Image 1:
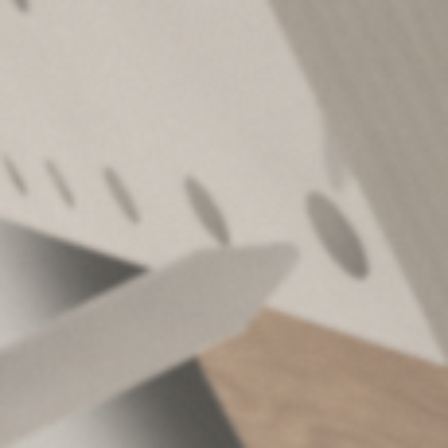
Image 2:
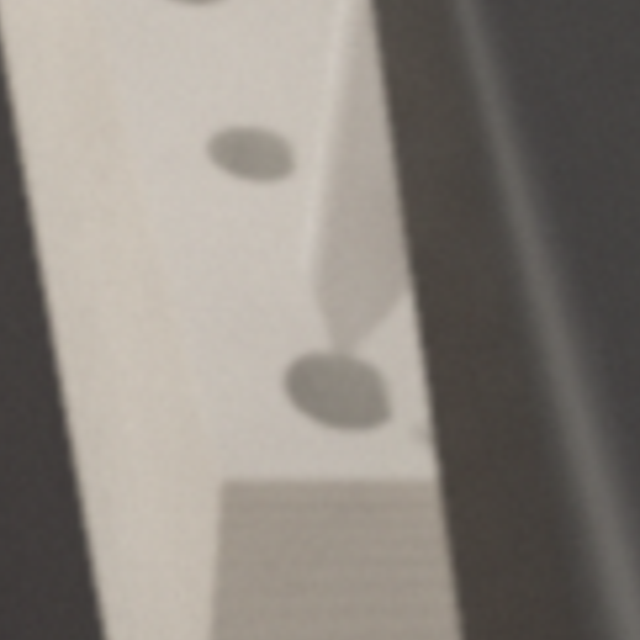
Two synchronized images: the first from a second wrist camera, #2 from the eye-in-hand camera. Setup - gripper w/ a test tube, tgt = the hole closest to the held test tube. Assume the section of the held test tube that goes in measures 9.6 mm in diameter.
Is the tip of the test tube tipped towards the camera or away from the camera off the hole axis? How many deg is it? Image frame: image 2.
1° away

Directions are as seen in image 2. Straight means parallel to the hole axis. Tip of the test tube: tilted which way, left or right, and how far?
3° to the left

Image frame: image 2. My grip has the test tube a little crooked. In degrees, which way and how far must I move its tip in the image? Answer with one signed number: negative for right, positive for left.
-3°
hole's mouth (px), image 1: (336, 235)
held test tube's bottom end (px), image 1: (294, 251)
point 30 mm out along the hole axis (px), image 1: (74, 375)
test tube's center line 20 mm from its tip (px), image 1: (120, 338)
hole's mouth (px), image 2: (339, 390)
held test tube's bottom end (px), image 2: (343, 346)
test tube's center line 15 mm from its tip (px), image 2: (363, 216)
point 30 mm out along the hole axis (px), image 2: (366, 118)
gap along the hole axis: 4.1 mm
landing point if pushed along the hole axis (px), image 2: (339, 381)
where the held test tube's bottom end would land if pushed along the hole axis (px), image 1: (330, 232)
